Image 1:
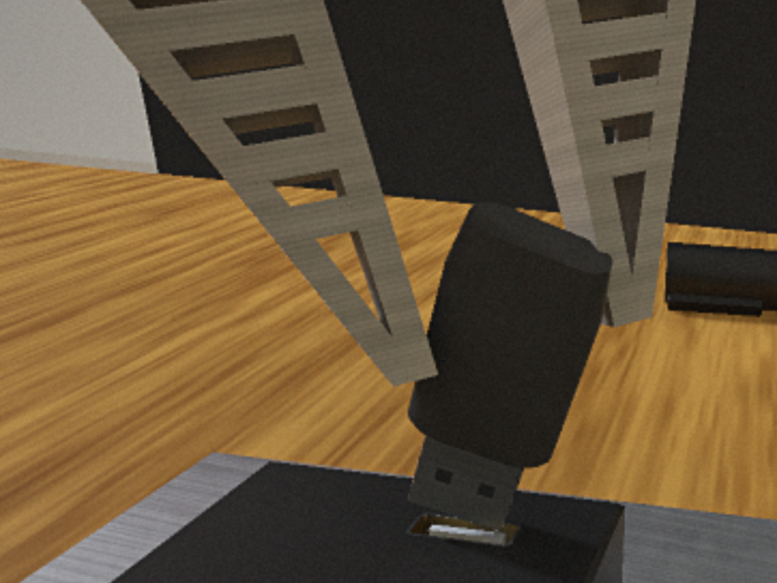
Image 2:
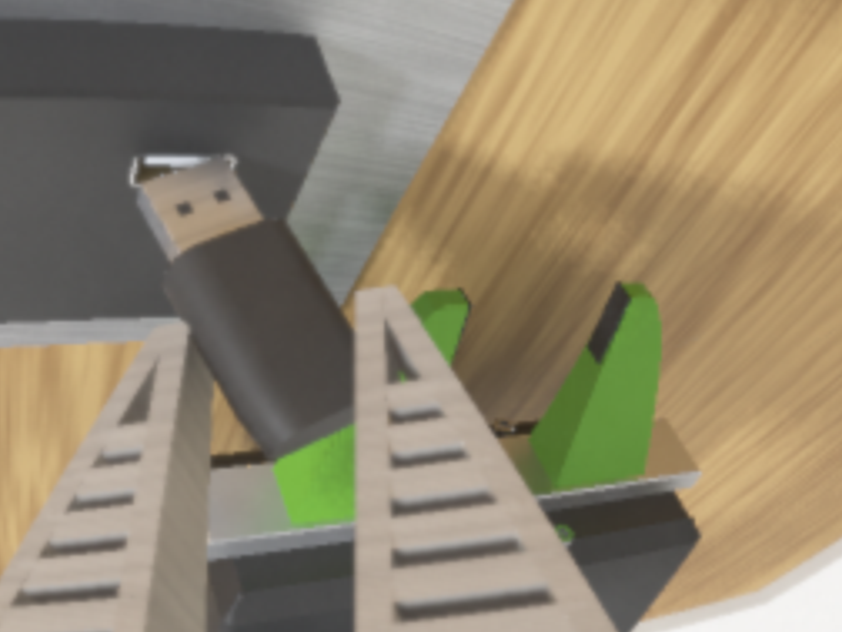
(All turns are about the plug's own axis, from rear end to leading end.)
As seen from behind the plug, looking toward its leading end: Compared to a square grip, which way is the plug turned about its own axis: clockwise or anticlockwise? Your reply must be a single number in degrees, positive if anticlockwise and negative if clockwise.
-31
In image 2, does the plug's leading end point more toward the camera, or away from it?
Away
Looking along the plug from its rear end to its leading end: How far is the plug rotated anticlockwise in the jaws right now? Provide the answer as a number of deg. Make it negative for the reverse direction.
-31
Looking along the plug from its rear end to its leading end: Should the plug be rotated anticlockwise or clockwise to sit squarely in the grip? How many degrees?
31 degrees anticlockwise
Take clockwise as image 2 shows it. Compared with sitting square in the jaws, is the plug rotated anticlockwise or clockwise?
Clockwise
